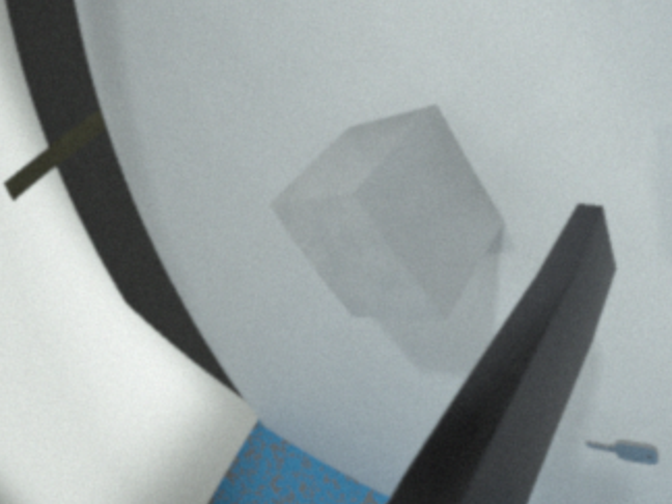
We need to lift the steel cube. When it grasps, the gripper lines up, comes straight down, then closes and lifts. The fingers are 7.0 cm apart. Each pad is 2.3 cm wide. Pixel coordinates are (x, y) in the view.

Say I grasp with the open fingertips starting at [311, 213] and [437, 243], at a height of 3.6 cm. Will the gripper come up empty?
Yes
